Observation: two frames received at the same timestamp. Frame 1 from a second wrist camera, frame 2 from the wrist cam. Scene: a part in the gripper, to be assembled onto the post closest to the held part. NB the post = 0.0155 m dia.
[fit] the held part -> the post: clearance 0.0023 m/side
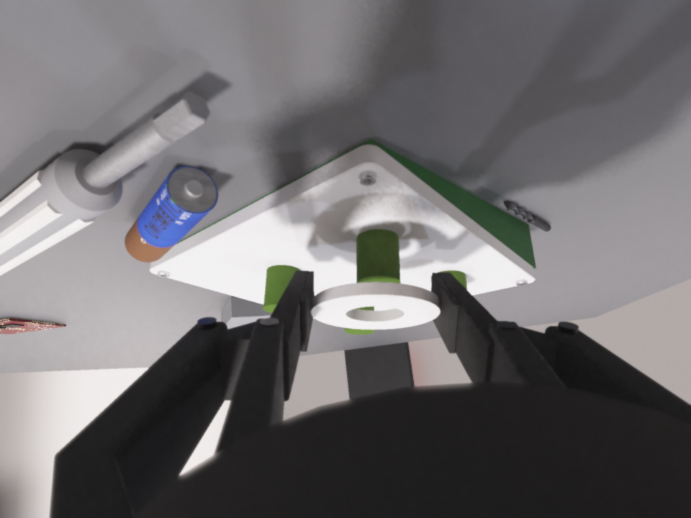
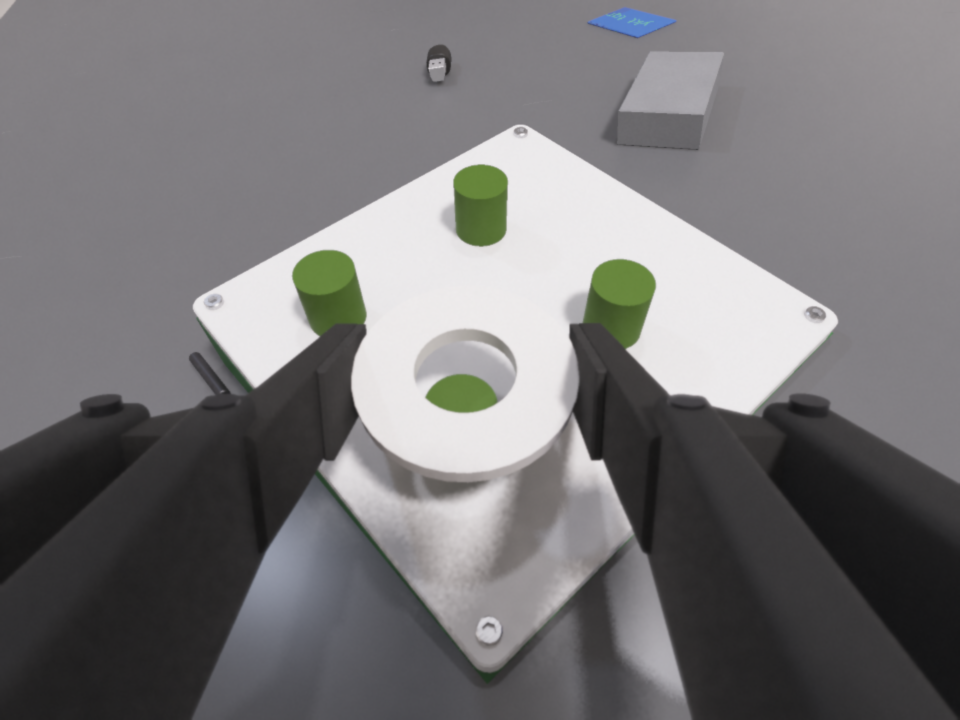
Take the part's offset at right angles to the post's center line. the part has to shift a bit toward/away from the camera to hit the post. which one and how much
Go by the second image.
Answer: toward, 1.5 mm

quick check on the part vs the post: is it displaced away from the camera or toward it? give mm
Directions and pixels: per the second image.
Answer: away from the camera, 1.5 mm

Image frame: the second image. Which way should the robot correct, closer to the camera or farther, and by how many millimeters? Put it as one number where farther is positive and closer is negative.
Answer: -1.5 mm

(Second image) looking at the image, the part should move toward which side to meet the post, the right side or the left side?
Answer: the left side

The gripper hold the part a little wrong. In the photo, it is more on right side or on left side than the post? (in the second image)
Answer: Right side
